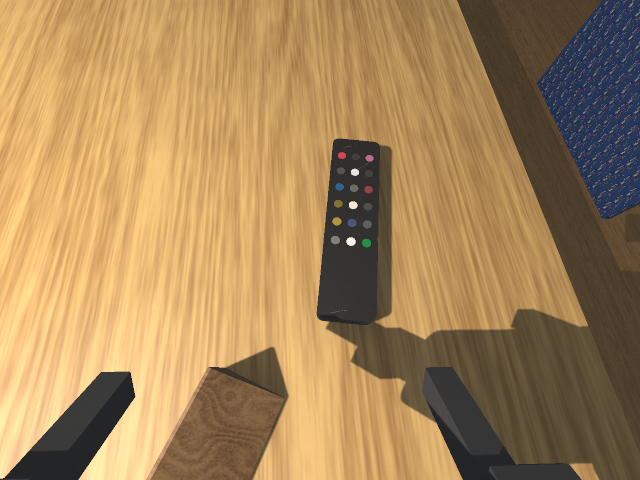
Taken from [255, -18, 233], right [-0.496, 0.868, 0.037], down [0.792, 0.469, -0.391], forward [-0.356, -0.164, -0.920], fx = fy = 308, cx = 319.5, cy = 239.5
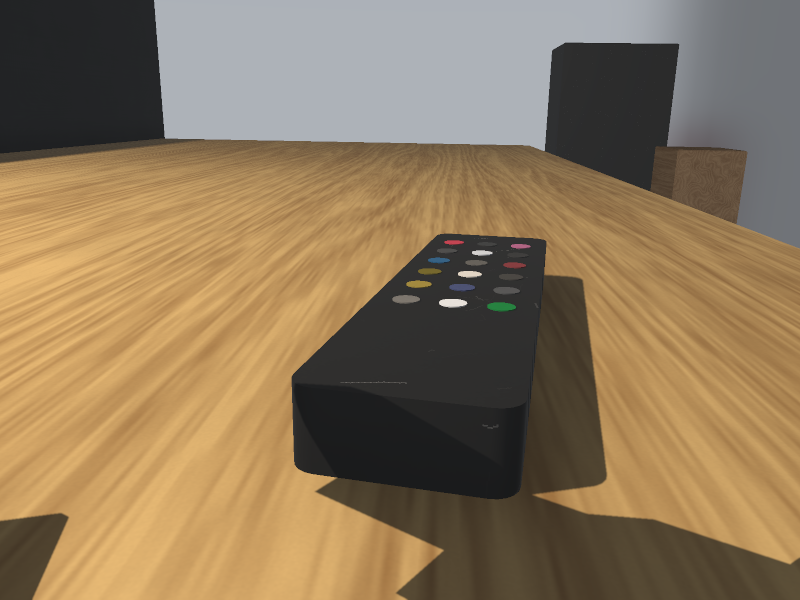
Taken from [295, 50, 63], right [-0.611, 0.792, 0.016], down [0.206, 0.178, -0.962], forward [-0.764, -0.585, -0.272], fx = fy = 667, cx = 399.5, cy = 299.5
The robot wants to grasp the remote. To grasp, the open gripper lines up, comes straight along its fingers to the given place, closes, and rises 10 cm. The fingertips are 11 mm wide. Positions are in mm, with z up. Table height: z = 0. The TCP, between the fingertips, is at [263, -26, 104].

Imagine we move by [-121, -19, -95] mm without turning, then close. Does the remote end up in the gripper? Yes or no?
Yes

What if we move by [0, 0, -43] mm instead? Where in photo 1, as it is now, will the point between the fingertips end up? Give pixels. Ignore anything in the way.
[287, 377]

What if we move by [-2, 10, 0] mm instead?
[307, 390]
